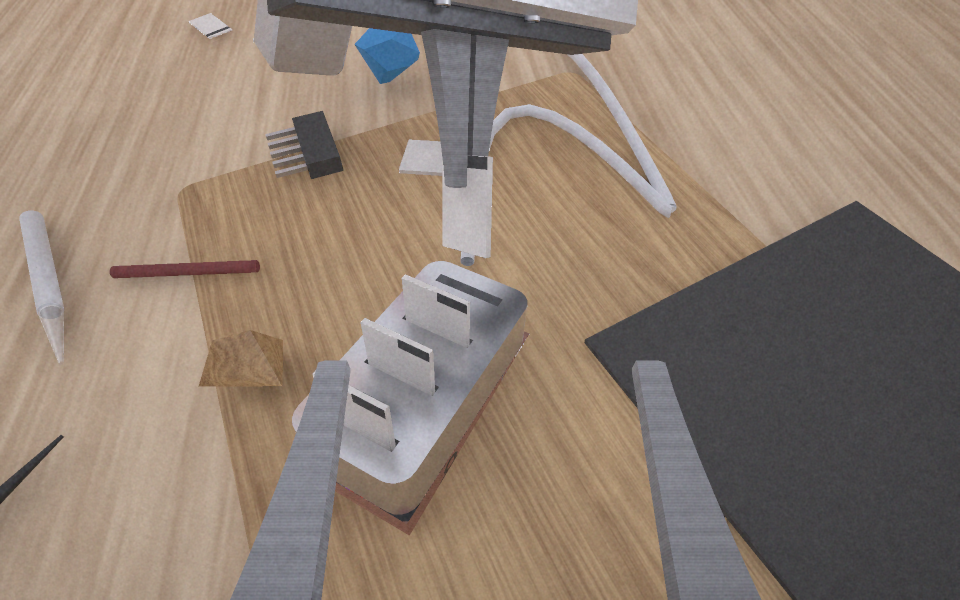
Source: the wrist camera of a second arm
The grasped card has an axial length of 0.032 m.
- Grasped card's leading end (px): [465, 251]
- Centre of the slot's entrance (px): [468, 289]
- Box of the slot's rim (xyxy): [435, 273, 502, 306]
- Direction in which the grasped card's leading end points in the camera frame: [-0.02, 0.96, 0.29]
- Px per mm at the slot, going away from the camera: 2.0
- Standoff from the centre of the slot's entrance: 17 mm
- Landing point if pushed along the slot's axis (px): [465, 286]
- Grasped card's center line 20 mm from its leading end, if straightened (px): [466, 204]

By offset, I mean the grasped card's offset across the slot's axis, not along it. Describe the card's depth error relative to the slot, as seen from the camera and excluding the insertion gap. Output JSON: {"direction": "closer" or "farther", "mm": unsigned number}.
{"direction": "farther", "mm": 2}

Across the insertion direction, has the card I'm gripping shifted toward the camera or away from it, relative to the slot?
It has shifted away from the camera.

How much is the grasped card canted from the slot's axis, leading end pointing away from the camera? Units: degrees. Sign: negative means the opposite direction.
-30

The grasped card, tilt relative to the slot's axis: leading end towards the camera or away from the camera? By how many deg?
Towards, 30°

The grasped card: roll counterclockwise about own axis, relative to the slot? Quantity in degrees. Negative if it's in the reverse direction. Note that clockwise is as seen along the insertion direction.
-23

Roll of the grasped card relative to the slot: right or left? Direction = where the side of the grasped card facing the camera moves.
Left

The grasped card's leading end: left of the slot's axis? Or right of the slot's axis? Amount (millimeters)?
Left, 1 mm

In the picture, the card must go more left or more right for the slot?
More right
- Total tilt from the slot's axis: 30°
